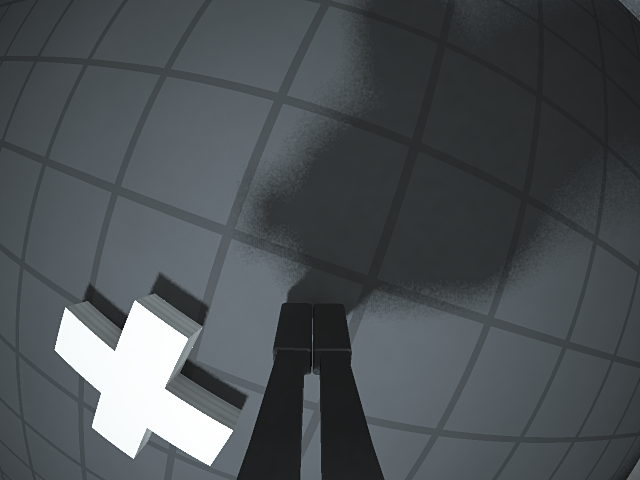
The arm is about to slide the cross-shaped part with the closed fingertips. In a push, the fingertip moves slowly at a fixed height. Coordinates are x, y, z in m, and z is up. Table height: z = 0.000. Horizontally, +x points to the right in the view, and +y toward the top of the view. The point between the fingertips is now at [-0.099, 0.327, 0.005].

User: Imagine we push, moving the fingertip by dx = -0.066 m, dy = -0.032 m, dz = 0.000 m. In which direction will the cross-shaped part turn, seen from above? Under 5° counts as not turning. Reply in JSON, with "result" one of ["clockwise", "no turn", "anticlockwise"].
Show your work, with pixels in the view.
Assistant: The push goes from [312, 315] to [154, 381].
In the view, it goes mostly left.
The center of mass is at [139, 383].
The push's line passes through the center of mass.
Pushing left, through the center of mass, slides it with almost no turn.
Answer: {"result": "no turn"}
